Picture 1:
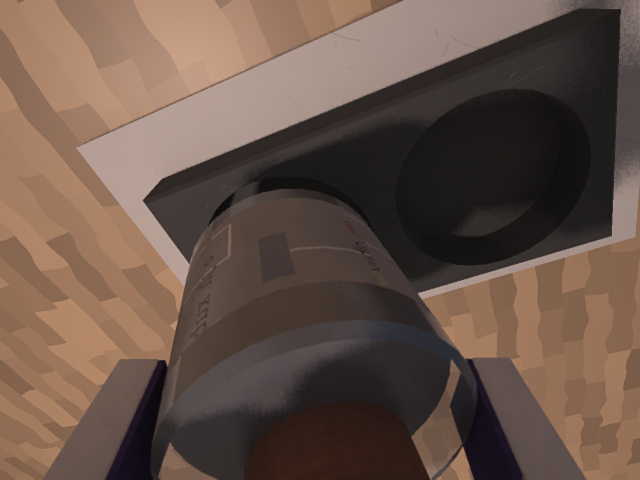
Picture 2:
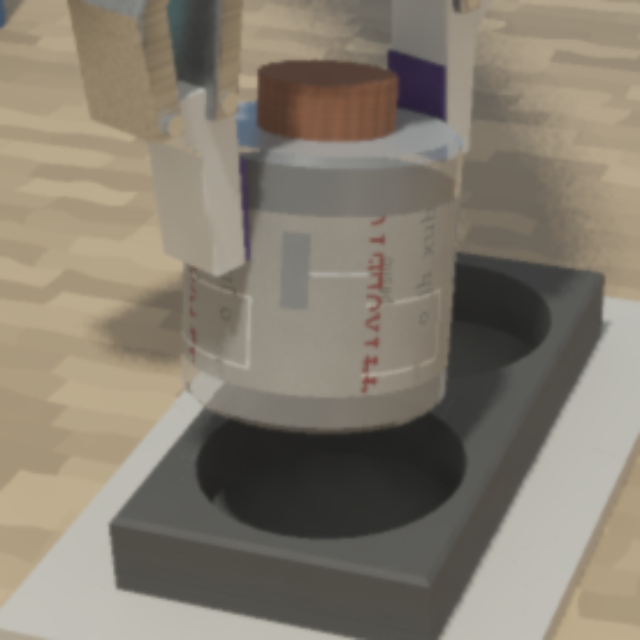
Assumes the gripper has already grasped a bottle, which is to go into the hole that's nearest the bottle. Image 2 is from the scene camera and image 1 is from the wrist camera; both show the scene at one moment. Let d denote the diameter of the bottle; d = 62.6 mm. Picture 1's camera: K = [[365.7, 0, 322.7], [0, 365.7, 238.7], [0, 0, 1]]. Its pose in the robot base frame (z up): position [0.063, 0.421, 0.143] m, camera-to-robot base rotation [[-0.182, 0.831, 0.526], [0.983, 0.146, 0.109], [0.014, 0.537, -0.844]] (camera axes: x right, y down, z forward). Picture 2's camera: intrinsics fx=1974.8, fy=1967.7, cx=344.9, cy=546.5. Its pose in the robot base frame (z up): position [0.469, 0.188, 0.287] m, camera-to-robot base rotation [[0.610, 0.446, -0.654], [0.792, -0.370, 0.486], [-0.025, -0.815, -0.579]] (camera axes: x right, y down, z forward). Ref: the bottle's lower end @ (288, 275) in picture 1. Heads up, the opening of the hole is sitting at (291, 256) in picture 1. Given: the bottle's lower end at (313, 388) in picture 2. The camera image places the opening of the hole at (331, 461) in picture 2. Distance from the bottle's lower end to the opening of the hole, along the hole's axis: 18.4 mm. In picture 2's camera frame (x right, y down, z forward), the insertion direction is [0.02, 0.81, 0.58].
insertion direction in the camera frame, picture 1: [-0.01, -0.54, 0.84]
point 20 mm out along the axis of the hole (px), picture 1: (288, 290)
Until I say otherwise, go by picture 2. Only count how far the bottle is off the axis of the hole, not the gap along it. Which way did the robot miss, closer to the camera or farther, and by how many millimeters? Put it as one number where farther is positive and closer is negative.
+3.7 mm
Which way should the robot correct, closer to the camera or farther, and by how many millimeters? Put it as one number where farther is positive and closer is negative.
-3.7 mm
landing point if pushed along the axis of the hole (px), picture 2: (315, 453)
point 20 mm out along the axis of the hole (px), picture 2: (328, 390)
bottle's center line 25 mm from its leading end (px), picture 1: (299, 324)
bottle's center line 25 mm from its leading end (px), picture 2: (318, 288)
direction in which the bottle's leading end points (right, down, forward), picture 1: [-0.21, -0.46, 0.86]
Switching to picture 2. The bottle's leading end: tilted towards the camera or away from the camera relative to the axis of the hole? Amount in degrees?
10.9° towards
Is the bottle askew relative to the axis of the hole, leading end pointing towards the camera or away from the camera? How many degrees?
10.9° towards
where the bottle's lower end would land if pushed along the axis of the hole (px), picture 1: (291, 245)
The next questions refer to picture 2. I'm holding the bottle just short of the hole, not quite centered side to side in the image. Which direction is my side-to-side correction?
Rightward.
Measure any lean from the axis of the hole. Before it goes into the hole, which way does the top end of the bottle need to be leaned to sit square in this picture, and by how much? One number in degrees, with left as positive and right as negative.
4.6°
